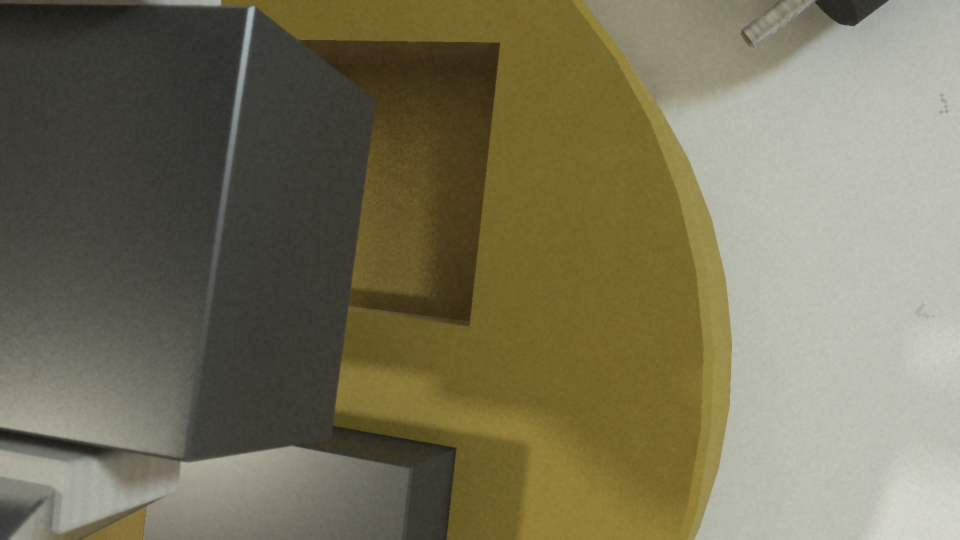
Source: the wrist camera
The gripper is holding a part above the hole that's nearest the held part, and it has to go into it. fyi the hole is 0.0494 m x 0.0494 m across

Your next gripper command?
Tilt the part's tail end 5° down in the image and 3° farther from the camera, pivoting on its leading end. Move the part 17.4 mm up in the image and 4.7 mm closer to the camera. Then guide it straight in.
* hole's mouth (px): (357, 175)
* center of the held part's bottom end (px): (205, 253)
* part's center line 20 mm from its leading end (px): (119, 232)
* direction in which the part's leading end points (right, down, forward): [0.26, 0.11, 0.96]
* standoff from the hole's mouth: 33.1 mm
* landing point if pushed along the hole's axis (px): (316, 264)
